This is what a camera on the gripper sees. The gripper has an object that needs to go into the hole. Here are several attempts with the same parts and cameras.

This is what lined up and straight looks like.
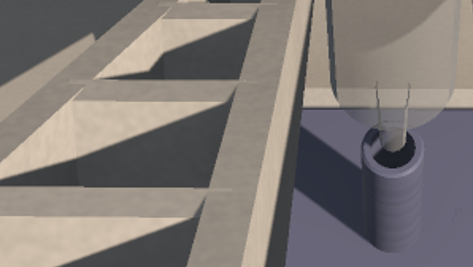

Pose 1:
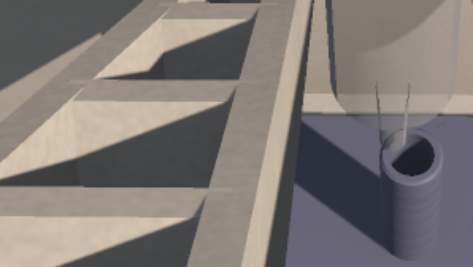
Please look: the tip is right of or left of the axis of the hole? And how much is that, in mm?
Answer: left, 2.7 mm
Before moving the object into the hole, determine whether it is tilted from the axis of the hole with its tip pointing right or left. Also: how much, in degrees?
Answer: 0°
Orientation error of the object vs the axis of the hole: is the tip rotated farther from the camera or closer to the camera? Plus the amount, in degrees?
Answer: 0°

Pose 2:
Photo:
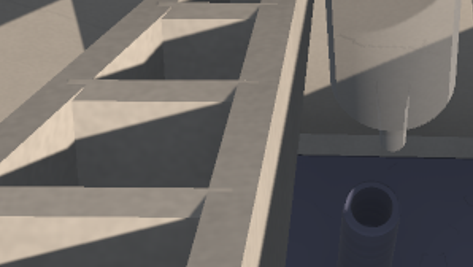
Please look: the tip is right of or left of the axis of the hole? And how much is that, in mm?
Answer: right, 1.6 mm
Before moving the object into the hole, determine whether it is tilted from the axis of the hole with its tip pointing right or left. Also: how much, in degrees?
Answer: right, 4°
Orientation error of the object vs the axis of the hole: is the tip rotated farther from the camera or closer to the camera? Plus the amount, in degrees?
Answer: closer, 1°

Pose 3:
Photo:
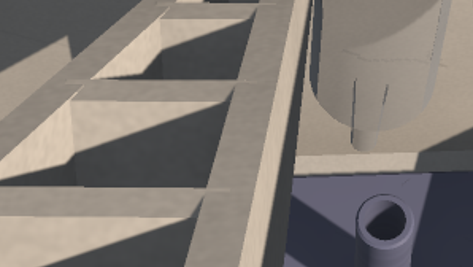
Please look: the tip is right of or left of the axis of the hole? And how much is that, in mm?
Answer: left, 3.5 mm
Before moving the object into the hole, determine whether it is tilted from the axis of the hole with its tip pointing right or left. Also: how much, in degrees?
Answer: left, 3°
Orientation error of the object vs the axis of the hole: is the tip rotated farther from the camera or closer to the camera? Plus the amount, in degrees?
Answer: 0°

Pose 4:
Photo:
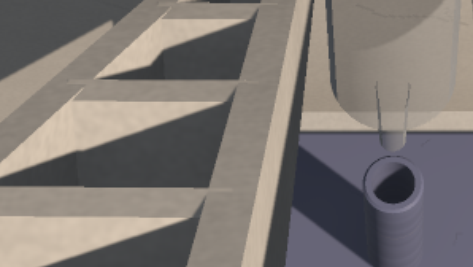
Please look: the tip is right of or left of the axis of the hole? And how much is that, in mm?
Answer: right, 0.1 mm
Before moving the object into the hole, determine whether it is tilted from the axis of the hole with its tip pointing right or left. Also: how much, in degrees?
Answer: left, 1°
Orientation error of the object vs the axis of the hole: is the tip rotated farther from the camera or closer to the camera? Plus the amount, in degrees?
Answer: closer, 2°

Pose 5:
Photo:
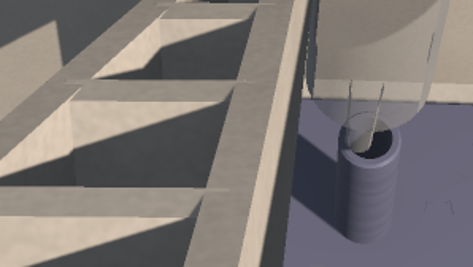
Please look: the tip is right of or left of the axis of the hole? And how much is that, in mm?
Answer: left, 1.6 mm
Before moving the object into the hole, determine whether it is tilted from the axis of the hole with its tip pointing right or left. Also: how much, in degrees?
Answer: left, 2°
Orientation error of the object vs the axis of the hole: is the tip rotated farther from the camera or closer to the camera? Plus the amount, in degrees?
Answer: closer, 1°

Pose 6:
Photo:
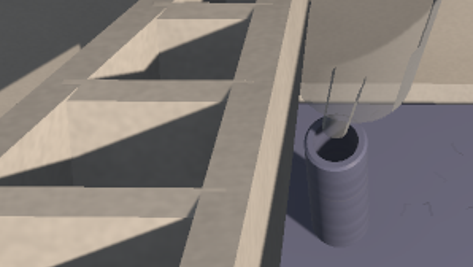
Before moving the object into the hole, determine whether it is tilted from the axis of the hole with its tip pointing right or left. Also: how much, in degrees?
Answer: left, 9°
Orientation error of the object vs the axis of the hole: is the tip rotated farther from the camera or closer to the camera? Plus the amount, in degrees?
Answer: farther, 3°

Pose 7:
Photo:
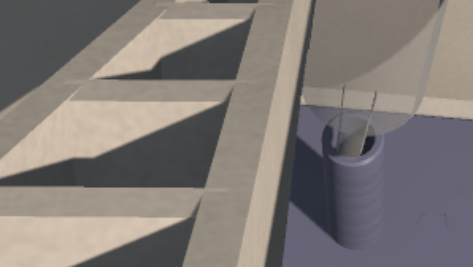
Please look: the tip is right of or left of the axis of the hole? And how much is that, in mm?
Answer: left, 0.6 mm
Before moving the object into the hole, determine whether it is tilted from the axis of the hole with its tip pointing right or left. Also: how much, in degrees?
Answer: left, 7°
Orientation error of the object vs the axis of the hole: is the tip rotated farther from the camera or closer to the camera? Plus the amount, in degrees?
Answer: farther, 2°
